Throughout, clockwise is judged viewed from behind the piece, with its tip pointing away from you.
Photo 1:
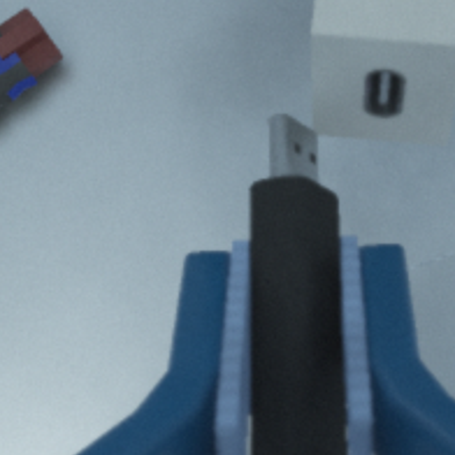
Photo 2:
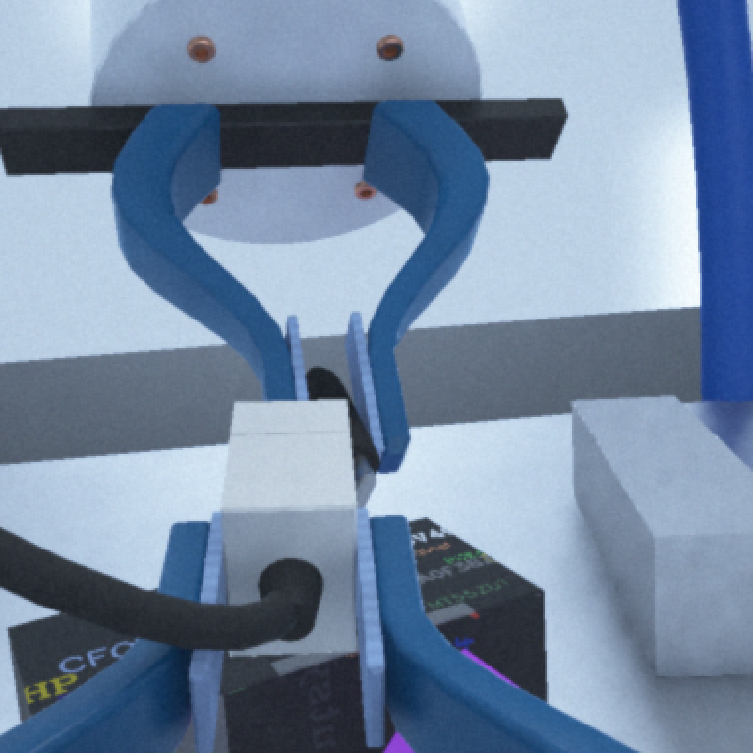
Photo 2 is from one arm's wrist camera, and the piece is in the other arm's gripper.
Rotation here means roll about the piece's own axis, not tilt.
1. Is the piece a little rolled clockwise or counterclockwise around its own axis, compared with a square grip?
Counterclockwise
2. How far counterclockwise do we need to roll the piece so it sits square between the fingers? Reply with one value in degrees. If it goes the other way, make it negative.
-25
